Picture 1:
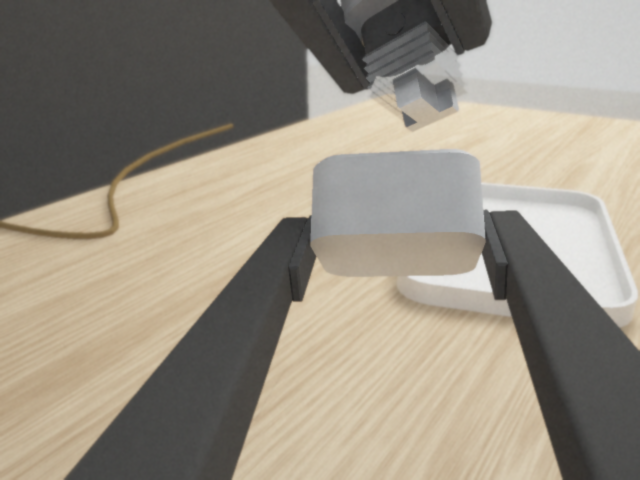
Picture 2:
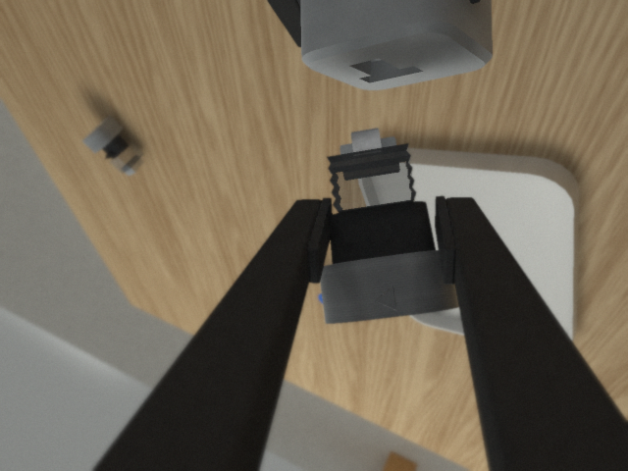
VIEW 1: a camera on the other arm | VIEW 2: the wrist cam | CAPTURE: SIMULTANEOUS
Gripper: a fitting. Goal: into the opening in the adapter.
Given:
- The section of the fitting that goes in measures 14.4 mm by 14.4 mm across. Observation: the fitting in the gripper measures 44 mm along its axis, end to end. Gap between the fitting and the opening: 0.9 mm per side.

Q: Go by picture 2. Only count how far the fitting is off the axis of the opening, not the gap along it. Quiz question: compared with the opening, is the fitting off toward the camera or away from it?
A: Toward it
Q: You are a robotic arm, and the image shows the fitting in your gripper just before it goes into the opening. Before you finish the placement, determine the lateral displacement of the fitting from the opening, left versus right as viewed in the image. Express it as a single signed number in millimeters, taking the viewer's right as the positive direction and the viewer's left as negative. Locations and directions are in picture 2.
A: -3.8 mm
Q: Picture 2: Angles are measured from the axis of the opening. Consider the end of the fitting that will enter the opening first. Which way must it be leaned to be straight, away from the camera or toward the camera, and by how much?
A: Toward the camera, 5°
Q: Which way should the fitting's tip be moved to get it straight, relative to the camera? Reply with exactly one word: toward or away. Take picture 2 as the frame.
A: toward
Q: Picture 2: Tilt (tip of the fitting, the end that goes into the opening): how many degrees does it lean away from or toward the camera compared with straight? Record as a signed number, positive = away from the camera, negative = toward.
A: 5°
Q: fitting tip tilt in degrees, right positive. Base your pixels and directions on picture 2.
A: -7
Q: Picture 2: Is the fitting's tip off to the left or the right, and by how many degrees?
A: The left, 7°
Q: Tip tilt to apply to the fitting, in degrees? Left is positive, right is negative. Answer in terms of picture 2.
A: -7°
